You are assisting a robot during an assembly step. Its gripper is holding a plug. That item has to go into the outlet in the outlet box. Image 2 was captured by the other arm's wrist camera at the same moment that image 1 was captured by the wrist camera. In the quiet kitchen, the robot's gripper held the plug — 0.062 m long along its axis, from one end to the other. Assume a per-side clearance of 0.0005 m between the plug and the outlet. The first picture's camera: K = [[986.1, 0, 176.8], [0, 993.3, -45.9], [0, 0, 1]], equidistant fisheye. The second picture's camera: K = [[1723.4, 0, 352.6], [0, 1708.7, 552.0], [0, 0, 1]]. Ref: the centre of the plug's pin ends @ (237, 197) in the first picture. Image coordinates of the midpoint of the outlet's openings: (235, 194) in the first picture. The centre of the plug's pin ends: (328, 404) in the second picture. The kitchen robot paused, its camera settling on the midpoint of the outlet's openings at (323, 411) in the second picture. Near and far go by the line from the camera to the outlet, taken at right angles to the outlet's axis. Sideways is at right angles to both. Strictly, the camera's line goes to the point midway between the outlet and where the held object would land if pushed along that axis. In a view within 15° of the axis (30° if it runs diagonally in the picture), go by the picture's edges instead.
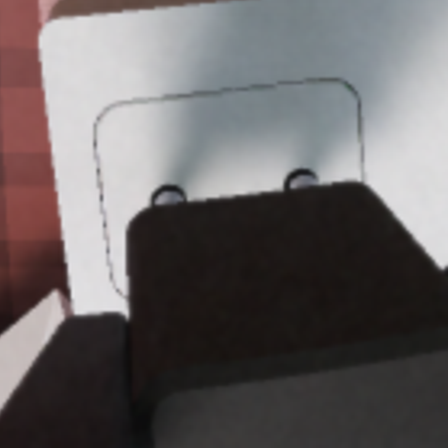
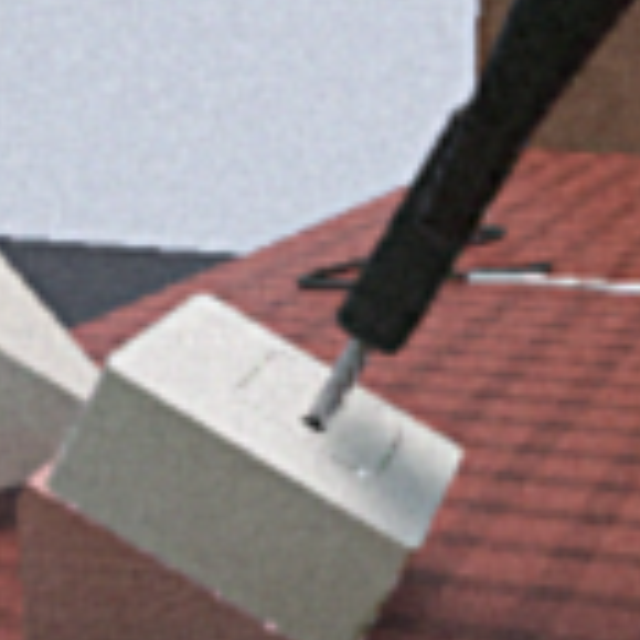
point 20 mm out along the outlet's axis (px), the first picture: (255, 244)
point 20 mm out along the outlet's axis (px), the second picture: (375, 323)
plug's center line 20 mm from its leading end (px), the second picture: (380, 316)
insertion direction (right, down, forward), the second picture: [-0.49, 0.79, 0.38]
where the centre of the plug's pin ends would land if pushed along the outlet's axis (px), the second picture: (324, 411)
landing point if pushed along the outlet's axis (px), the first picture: (235, 193)
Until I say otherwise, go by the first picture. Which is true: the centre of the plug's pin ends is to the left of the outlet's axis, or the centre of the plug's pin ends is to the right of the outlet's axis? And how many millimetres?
0.1 mm right
